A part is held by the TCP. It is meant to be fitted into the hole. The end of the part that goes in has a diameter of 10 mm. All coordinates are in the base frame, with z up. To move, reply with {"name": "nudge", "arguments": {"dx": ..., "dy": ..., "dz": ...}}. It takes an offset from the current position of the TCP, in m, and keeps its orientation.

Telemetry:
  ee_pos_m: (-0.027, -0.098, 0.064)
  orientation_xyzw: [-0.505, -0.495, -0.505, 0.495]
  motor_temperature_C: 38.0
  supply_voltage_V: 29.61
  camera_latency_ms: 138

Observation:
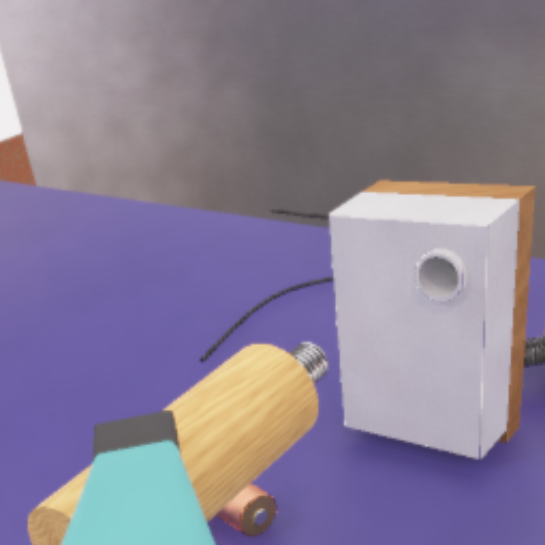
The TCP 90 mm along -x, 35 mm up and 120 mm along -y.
{"name": "nudge", "arguments": {"dx": -0.090, "dy": -0.120, "dz": 0.035}}
